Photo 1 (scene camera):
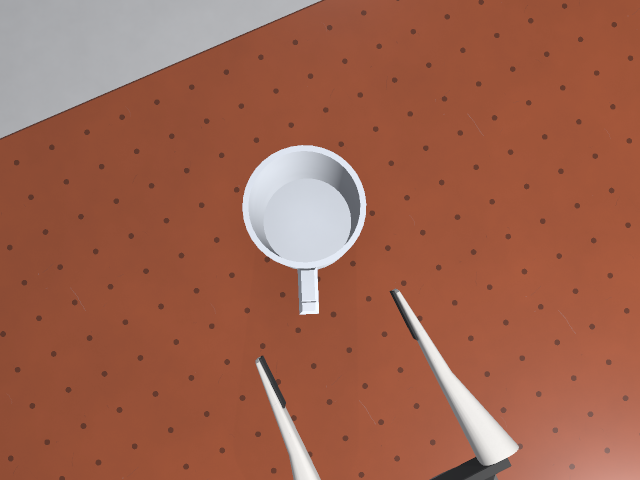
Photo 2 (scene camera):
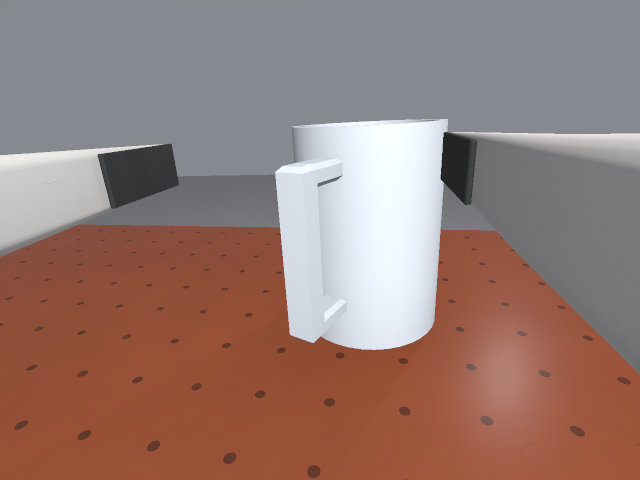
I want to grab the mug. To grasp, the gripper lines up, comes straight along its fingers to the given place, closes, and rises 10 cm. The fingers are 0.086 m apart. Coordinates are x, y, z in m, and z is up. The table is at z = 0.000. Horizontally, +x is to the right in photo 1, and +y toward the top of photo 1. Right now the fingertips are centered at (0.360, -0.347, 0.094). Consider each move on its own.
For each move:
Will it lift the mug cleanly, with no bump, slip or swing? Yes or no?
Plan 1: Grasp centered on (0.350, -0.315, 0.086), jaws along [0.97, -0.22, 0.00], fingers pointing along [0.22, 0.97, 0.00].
Yes
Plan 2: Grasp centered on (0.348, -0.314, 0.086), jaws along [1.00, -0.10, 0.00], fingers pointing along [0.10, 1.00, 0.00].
Yes
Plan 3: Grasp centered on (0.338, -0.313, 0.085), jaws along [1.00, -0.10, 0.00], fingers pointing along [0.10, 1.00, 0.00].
Yes
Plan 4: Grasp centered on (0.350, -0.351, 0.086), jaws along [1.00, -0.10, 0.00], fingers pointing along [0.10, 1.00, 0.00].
No
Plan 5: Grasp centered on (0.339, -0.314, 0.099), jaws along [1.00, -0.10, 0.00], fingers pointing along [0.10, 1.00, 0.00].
No
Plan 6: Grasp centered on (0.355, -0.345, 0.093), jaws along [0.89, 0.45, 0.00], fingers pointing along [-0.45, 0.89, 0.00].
No
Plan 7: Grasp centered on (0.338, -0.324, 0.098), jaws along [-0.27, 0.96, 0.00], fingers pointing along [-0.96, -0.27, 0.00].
No
